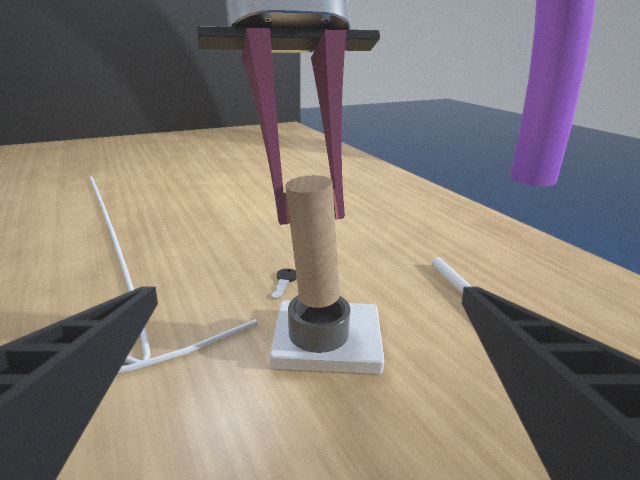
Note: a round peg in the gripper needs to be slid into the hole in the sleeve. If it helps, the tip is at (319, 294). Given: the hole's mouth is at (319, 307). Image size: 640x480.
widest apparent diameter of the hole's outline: 46 px
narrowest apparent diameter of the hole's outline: 27 px
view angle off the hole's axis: 54.0°
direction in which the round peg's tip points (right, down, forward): [0.08, 0.88, 0.47]
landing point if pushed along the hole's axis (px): (319, 308)

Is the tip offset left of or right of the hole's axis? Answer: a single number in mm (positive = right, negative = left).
0

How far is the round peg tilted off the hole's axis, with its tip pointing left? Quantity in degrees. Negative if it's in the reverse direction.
-5.8

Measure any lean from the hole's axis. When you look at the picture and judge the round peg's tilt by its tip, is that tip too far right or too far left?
The tip is too far right.

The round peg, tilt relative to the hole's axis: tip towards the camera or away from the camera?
away

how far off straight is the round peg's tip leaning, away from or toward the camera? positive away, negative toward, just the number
+1.5°
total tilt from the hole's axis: 6.0°
